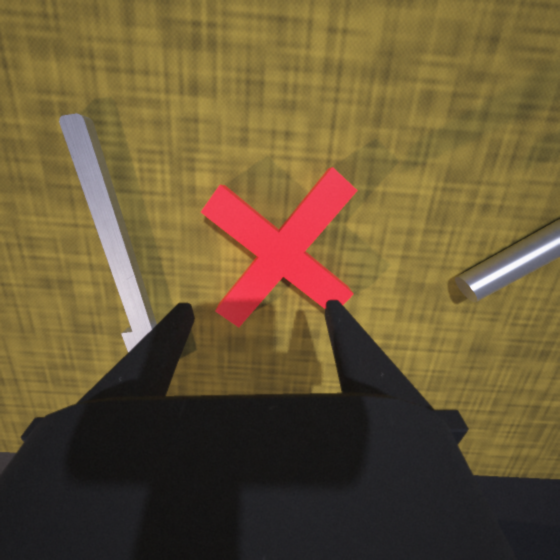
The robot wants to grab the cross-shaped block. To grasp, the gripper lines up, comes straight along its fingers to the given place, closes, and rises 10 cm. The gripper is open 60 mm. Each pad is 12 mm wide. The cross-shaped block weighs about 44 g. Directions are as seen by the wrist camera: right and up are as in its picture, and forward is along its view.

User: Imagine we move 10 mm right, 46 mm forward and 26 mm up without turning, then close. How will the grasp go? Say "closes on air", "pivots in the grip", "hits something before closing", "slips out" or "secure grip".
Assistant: secure grip
